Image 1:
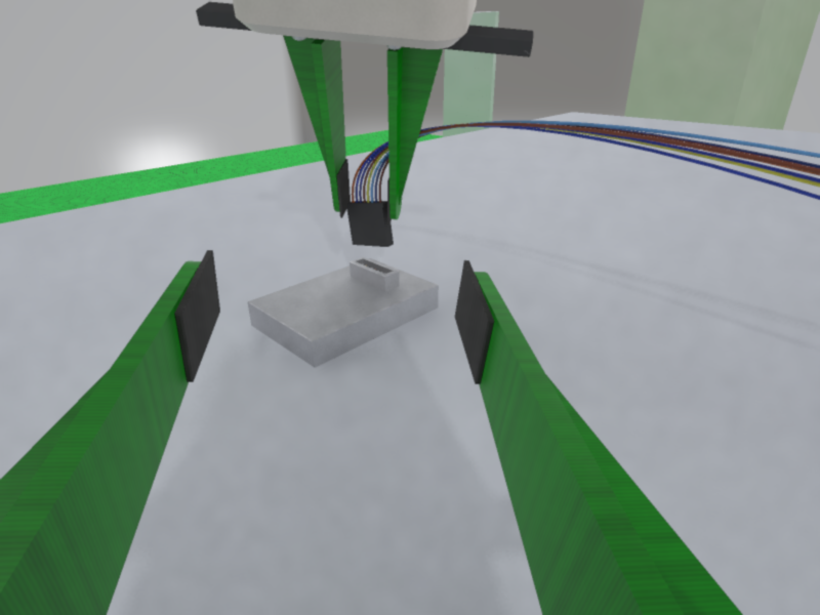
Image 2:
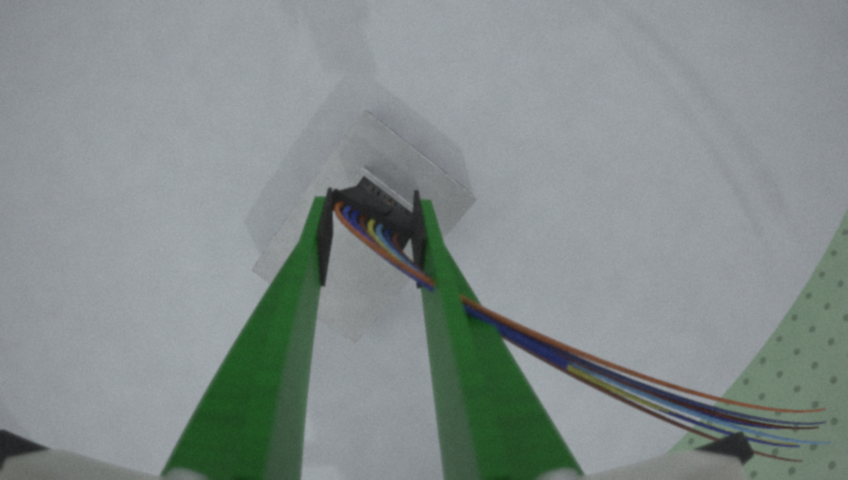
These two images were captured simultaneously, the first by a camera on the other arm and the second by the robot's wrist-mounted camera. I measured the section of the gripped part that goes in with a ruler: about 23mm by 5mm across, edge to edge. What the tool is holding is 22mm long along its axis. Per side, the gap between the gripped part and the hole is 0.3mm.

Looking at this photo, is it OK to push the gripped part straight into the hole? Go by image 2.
No. Swing the gripped part's rear end 7 degrees right and 6 degrees down in the image, pivoting on its leading end. Turn it 10 degrees clockwise, as seen from its rear end. Then push it straight in.
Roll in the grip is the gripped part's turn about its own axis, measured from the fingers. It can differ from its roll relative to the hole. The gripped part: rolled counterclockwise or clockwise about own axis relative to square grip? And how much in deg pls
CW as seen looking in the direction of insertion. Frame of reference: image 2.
Clockwise, 26 degrees
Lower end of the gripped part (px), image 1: (372, 244)
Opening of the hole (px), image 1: (373, 266)
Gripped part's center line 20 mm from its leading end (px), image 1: (367, 205)
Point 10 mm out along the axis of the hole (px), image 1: (372, 247)
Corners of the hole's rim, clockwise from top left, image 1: (354, 261), (363, 258), (393, 270), (385, 274)
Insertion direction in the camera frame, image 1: [0.01, 0.89, 0.46]
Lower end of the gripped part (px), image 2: (383, 209)
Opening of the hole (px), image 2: (385, 202)
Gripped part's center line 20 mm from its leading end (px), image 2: (369, 218)
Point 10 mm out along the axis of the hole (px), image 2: (384, 208)
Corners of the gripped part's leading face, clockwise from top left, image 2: (356, 185), (418, 220), (411, 234), (349, 199)
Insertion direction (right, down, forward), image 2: [-0.03, -0.26, 0.96]
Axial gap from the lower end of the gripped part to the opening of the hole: 11.5 mm
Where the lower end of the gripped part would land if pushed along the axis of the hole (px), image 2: (385, 202)
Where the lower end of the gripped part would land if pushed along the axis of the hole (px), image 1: (373, 266)
